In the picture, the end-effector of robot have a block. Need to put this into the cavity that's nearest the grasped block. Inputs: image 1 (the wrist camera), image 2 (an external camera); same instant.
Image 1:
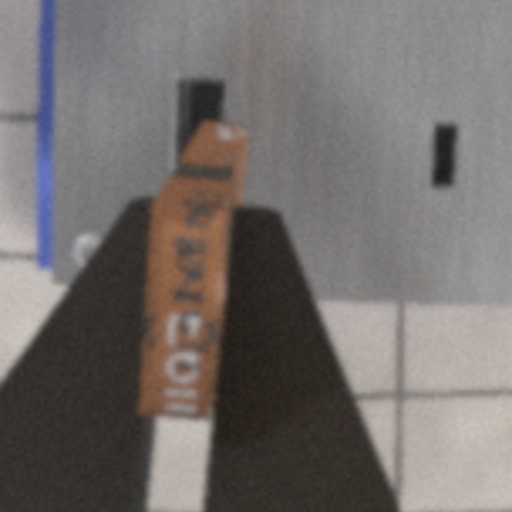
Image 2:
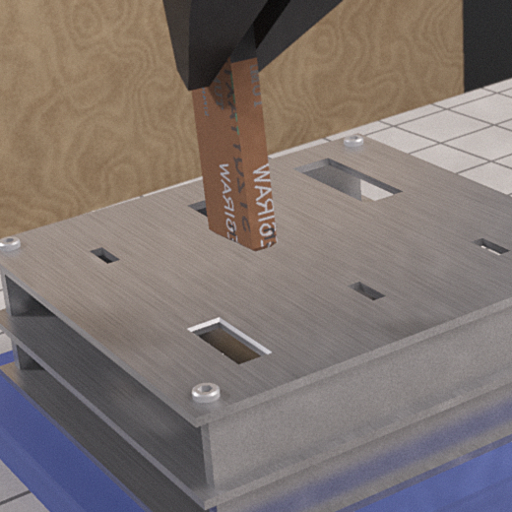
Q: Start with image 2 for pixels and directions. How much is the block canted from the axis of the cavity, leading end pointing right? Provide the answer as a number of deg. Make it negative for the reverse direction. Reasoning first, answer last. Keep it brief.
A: Leading end at (242, 240)
30 mm back along its center line: (224, 83)
If it were straight, that would be at (229, 87)
The difference has a component of 5.2 px left
At about 5.56 px/mm, that's 5.2 / 5.56 = 0.9 mm
Its back end leans asin(0.9 / 30) = 2° that way, so its leading end points right
=> 2

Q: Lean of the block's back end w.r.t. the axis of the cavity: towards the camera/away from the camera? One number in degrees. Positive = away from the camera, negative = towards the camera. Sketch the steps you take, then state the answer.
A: If it were straight, the block would be seen about 66° from end-on
It's seen about 72° from end-on
Its back end leans 72 - 66 = 6° away from the camera, so its leading end points towards the camera
=> 6

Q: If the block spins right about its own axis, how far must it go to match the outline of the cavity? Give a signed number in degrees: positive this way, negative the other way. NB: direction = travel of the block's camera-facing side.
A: 2

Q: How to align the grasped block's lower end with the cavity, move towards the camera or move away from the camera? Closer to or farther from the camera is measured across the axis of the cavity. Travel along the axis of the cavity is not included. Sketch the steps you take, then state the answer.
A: Image 2: leading end at (242, 240), cavity at (228, 340)
Image 1: leading end at (221, 192), cavity at (198, 146)
Let g be the gap along the axis, d the offset away from image 2's camera, and s the offset to the right in image 2
s ≈ 4.4 mm
In image 2 it looks 18.4 mm out along the axis: 0.89 g + 0.46 d = 18.4
In image 1 it looks 4.0 mm out along the axis: 0.24 g - 0.96 d + 0.15 s = 4.0
Solving: g = 19.9 mm, d = 1.5 mm
=> Towards

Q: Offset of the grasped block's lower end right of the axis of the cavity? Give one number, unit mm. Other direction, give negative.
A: 4.4

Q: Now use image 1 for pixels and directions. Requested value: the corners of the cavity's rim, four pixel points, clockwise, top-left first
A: (176, 79), (225, 82), (221, 212), (173, 209)

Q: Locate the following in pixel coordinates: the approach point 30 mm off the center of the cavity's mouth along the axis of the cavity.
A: (173, 206)

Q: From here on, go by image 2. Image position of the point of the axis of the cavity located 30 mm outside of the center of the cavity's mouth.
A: (215, 195)

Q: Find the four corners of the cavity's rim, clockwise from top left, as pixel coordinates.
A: (190, 328), (218, 319), (268, 352), (239, 362)

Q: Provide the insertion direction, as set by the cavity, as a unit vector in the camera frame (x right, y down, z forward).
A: [0.08, 0.91, 0.42]

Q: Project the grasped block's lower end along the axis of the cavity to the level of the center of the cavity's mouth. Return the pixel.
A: (250, 334)

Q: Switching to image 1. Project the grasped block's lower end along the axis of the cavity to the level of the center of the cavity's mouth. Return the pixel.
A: (232, 154)
